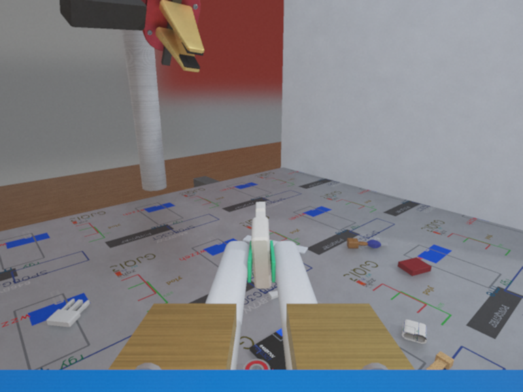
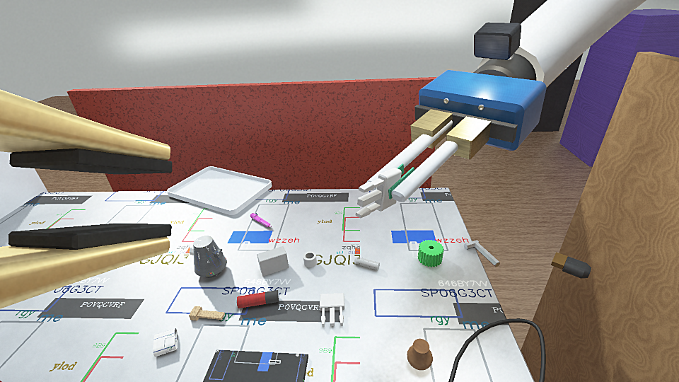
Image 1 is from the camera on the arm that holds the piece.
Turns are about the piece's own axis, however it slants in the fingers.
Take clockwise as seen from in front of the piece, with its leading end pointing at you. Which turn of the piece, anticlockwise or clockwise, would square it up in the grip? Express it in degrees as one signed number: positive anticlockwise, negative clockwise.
3
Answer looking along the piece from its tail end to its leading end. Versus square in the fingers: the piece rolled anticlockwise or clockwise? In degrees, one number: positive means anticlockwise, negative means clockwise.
3
